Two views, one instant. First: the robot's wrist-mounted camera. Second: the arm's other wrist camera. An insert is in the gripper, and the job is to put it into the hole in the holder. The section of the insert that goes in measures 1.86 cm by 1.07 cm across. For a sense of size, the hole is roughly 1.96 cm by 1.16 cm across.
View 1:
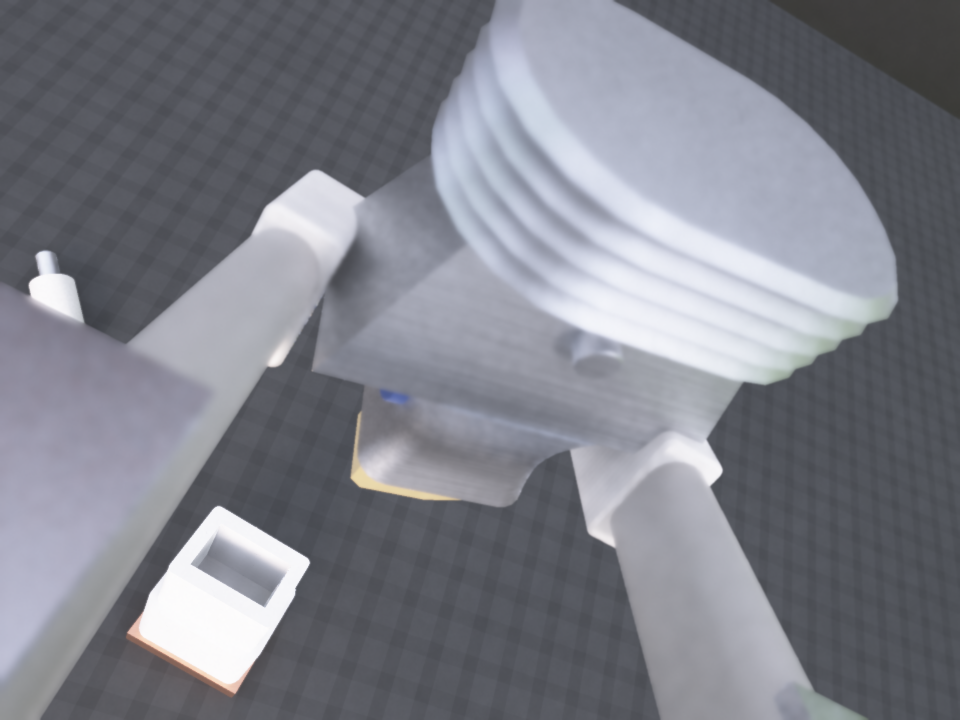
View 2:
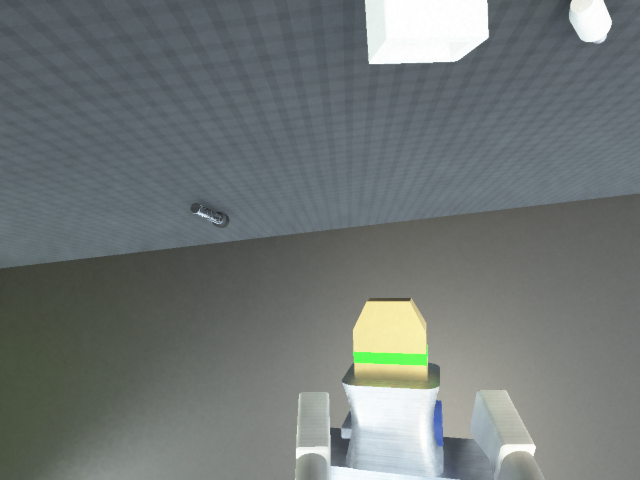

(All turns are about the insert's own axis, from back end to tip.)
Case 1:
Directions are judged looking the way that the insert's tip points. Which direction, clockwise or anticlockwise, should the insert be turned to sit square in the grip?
clockwise

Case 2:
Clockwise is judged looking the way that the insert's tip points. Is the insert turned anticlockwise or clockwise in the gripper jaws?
anticlockwise
